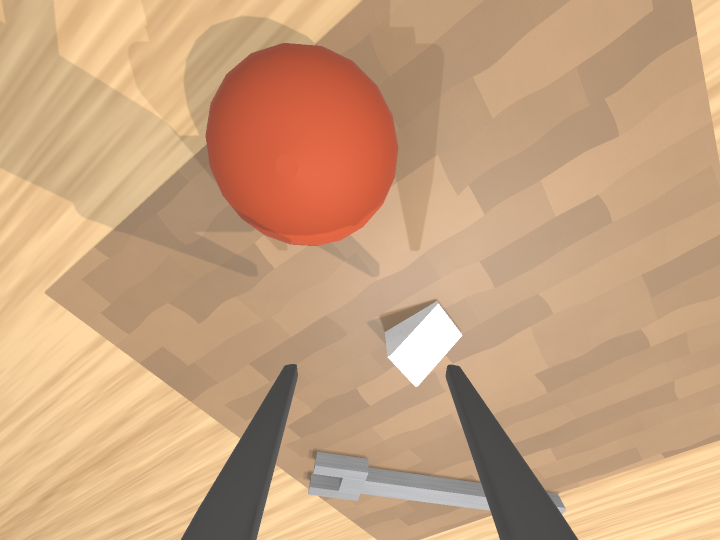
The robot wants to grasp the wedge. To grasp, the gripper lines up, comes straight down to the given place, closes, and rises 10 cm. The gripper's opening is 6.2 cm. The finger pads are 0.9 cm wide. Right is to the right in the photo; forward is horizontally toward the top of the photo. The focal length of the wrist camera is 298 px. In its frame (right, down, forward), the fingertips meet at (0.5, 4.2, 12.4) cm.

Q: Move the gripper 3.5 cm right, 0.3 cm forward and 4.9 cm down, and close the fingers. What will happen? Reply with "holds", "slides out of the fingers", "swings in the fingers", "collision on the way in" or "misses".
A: misses

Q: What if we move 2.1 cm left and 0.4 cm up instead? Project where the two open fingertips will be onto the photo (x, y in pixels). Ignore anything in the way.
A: (243, 377) and (396, 378)

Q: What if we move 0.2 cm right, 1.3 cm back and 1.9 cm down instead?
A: (311, 360) and (436, 361)
